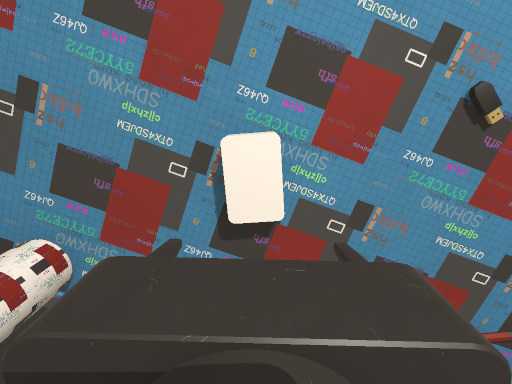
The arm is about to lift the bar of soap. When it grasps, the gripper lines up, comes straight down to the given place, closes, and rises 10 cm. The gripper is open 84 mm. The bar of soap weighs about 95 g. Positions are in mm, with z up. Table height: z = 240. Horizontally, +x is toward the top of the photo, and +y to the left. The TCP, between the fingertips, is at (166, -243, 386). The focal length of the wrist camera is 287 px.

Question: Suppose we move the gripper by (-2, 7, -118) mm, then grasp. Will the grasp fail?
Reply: Yes
